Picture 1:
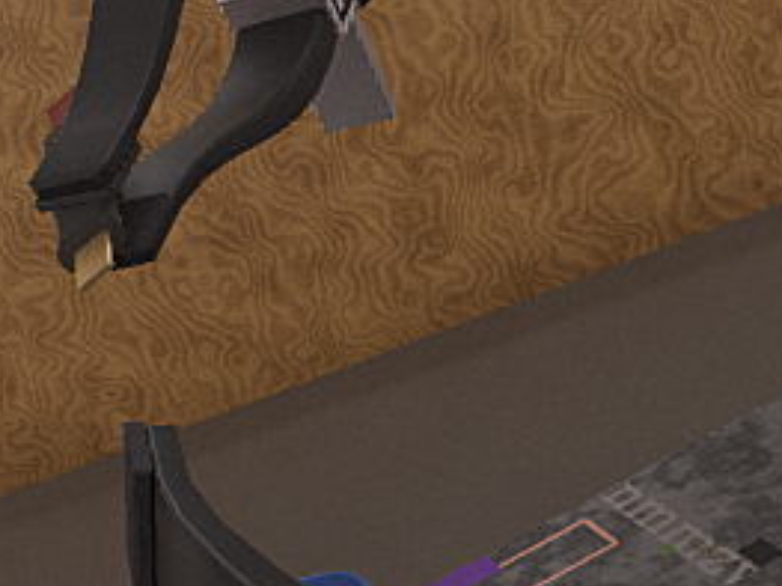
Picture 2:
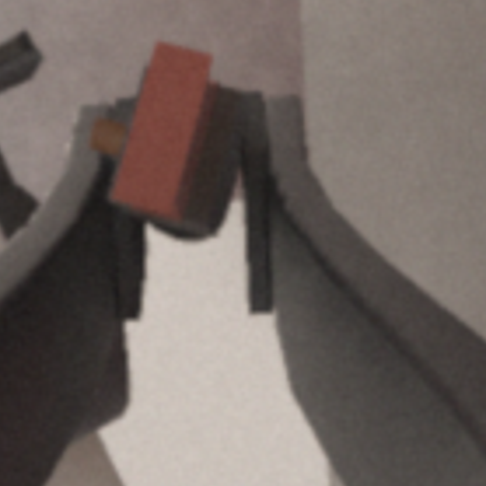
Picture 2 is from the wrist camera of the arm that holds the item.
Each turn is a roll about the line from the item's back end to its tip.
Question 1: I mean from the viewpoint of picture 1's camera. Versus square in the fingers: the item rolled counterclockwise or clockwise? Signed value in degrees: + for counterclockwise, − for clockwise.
17.5

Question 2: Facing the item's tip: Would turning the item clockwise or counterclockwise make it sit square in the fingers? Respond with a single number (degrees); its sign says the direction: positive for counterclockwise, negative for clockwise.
-17.5

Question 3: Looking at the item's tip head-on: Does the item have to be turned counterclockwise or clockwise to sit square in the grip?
clockwise

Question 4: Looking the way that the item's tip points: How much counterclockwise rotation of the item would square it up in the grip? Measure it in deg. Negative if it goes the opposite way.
17.5
